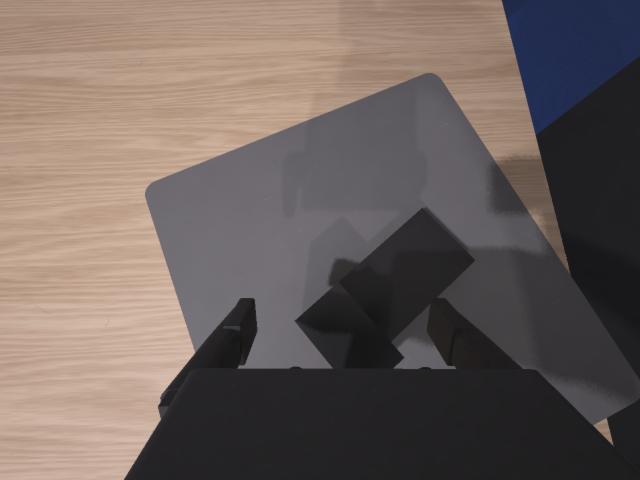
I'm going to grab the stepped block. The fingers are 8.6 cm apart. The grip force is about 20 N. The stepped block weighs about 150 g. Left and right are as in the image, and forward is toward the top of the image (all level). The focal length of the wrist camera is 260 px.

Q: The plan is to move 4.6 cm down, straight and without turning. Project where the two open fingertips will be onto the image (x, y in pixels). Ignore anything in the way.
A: (273, 310) and (400, 310)

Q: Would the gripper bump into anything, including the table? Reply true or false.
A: false

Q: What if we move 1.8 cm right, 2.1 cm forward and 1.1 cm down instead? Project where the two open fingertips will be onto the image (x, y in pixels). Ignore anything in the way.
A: (295, 274) and (449, 274)

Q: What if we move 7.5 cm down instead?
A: (280, 308) and (390, 309)
